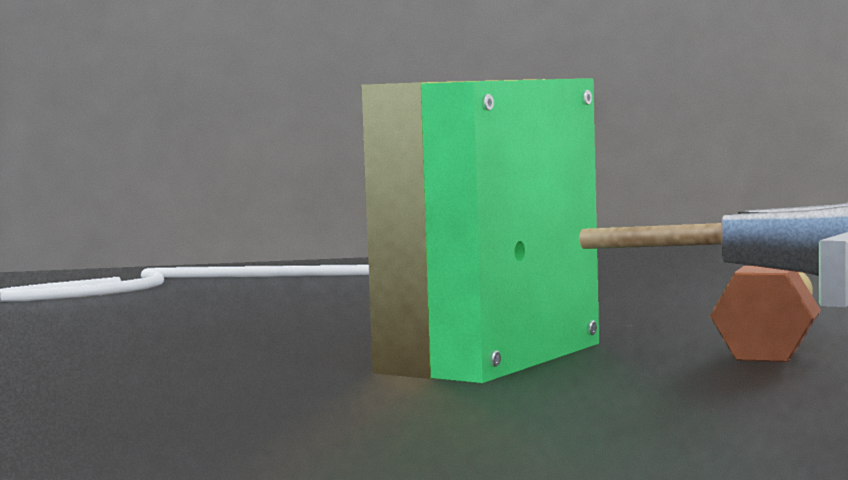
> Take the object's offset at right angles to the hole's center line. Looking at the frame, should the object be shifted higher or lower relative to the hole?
Lower
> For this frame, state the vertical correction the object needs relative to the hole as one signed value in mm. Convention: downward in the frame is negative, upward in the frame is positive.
-3.8 mm
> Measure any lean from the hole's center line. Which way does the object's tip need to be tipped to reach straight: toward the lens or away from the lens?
Away from the lens, by 4°.
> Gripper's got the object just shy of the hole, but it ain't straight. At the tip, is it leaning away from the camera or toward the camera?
Toward
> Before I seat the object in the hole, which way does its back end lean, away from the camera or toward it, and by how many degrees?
Away from the camera, by 4 degrees.
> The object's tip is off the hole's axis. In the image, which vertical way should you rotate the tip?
Up
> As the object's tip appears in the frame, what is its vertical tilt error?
Tip tilted down
